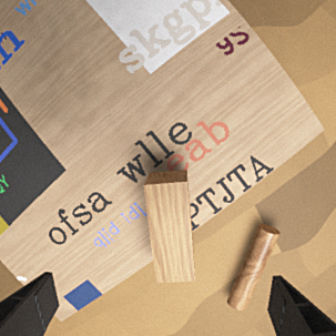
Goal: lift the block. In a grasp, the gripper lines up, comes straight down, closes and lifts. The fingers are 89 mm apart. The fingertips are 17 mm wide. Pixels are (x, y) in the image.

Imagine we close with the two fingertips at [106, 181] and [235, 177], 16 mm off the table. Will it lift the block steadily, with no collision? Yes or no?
Yes
